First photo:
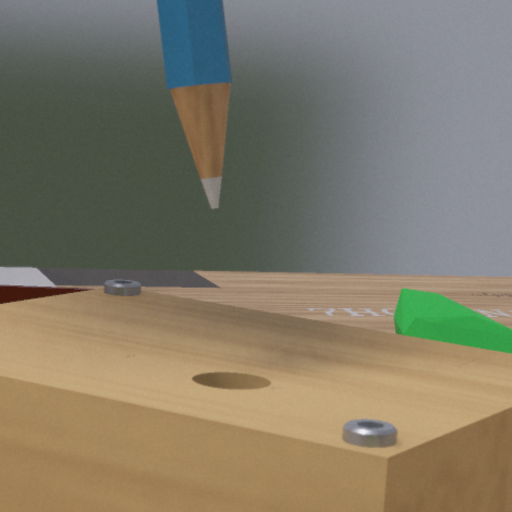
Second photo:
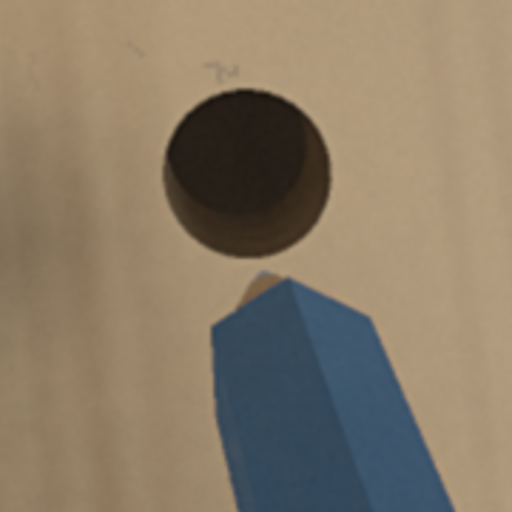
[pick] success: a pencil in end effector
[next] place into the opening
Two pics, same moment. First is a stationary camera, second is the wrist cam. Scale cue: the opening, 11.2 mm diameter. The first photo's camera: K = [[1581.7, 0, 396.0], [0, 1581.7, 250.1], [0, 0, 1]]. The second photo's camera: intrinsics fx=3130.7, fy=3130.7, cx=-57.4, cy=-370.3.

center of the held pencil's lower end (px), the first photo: (214, 208)
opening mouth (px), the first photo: (231, 380)
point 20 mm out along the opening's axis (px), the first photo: (241, 240)
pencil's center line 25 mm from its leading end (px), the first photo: (193, 29)
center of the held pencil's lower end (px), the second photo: (263, 278)
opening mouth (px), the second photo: (247, 173)
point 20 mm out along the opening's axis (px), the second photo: (253, 192)
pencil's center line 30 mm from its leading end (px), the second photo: (319, 446)
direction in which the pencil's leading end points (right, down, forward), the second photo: [0.01, -0.07, 1.00]
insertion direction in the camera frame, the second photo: [0.08, 0.12, 0.99]
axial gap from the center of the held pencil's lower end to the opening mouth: 24.0 mm
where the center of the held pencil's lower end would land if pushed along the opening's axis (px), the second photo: (254, 246)
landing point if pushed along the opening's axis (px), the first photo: (204, 375)
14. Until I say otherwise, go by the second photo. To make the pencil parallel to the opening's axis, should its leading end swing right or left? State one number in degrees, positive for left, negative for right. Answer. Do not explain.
-4
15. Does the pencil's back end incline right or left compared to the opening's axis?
right
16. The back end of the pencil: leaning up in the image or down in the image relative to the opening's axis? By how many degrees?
down, 11°
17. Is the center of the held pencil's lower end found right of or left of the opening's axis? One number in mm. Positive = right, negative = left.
0.4
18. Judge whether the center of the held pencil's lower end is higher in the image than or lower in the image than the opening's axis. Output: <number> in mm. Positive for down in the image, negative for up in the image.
4.7
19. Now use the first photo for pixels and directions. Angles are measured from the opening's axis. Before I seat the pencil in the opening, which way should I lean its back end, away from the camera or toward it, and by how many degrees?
Toward the camera, by 4 degrees.
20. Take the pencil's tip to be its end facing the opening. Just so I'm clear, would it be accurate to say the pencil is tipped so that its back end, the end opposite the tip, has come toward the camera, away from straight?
No
